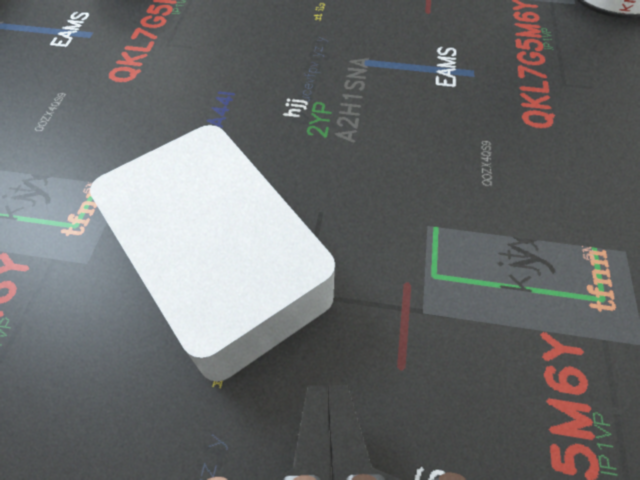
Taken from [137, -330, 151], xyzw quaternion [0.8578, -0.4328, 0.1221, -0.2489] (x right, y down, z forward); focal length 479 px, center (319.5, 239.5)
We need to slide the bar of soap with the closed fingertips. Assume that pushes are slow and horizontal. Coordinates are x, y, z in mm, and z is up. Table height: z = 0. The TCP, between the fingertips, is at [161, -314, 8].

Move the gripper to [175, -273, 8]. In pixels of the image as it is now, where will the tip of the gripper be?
[252, 307]

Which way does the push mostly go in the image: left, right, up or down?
up

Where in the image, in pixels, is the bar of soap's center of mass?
[213, 242]

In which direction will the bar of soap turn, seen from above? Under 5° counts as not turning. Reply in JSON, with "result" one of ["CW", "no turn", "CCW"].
{"result": "no turn"}

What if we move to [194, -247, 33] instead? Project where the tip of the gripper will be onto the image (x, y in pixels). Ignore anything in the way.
[218, 186]

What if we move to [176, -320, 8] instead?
[376, 393]

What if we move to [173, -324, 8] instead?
[381, 410]
